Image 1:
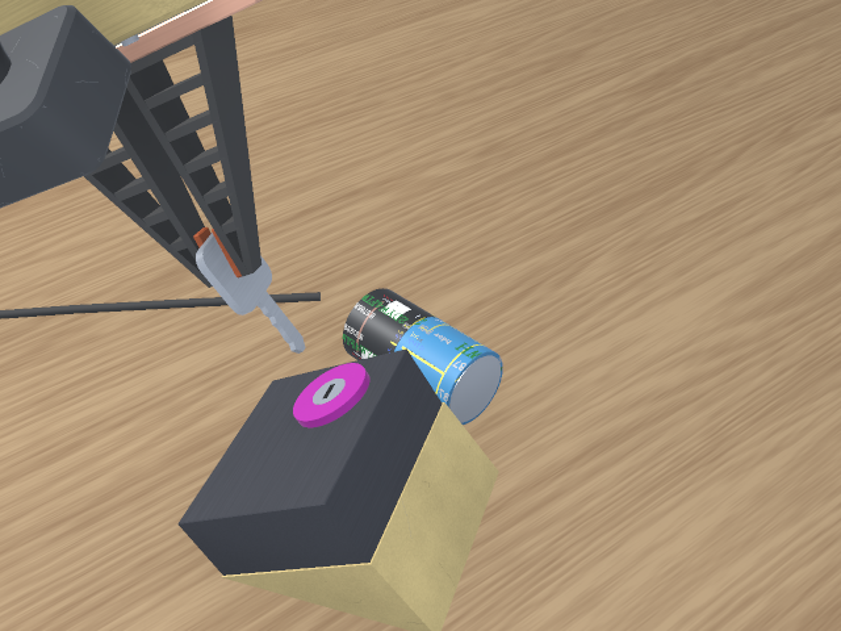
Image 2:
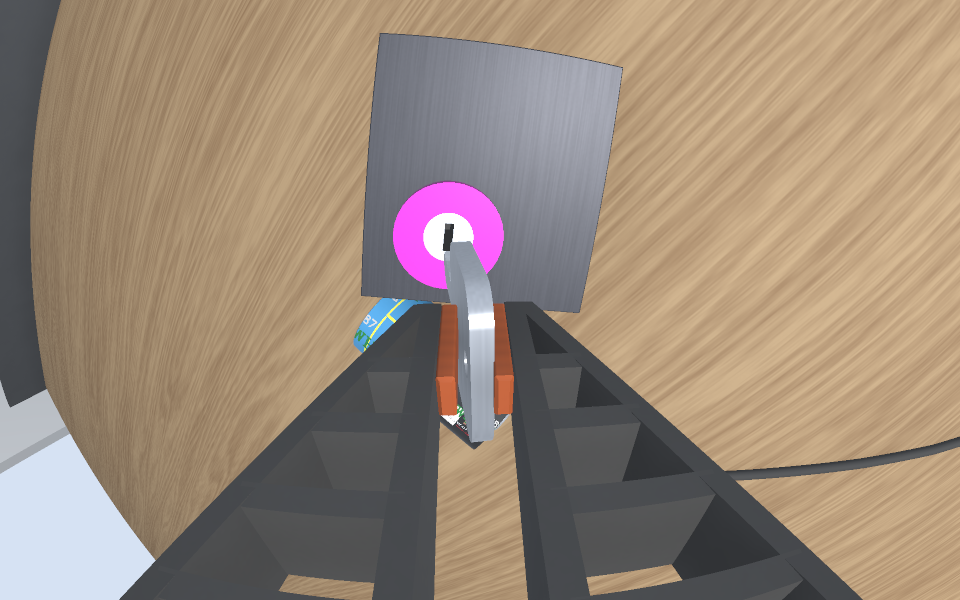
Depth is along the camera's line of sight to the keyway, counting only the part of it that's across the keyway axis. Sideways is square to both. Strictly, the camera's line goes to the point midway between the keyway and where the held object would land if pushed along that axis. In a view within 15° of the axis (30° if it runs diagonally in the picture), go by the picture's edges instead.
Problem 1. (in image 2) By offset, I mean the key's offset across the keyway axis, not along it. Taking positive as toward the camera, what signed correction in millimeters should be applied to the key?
+0.9 mm
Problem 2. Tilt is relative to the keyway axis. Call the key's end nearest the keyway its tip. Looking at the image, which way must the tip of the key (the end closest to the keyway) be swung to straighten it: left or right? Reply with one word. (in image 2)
right
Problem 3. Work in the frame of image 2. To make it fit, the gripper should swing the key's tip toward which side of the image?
Right
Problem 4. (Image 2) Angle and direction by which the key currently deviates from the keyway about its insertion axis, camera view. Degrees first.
8° counterclockwise
